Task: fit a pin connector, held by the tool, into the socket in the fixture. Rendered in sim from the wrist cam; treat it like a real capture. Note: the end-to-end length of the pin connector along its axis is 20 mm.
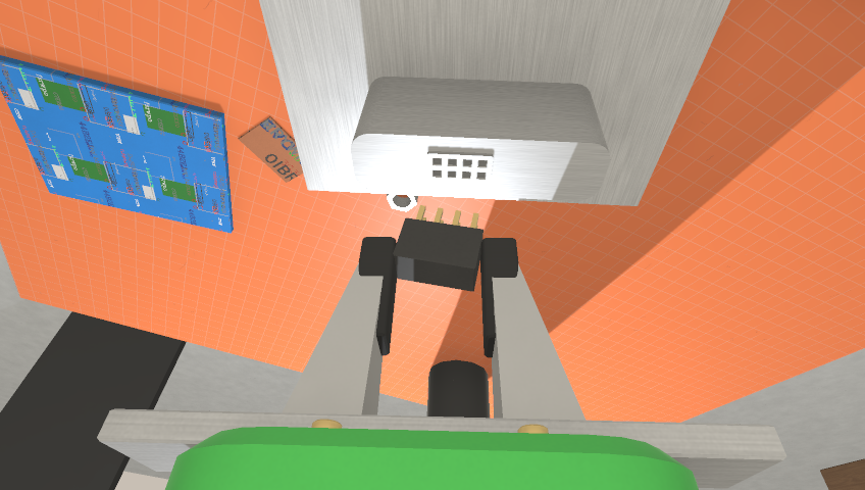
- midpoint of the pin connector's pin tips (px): (449, 217)
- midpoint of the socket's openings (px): (459, 169)
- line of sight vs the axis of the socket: 38°
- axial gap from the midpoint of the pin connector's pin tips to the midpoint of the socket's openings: 30.1 mm
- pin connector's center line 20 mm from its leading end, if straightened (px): (446, 271)
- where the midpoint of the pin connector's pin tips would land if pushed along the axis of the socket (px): (453, 153)
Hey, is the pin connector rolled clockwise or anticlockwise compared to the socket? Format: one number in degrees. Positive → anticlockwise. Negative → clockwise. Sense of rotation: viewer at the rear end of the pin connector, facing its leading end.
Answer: +1
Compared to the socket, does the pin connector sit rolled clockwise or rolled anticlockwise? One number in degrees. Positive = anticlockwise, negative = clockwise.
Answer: +1
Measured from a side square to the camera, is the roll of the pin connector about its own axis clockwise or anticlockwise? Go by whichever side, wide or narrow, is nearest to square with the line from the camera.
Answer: anticlockwise
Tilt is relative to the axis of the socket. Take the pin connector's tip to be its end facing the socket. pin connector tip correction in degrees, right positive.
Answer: -9
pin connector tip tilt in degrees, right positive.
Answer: 9
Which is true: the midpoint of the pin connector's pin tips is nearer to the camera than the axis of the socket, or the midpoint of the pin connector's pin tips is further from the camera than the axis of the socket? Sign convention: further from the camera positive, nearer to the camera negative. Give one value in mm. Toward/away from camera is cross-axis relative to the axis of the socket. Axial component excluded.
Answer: -6.3
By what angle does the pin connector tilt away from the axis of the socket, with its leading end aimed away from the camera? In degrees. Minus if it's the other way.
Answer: -5
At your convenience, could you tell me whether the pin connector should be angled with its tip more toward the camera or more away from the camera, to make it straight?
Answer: Away
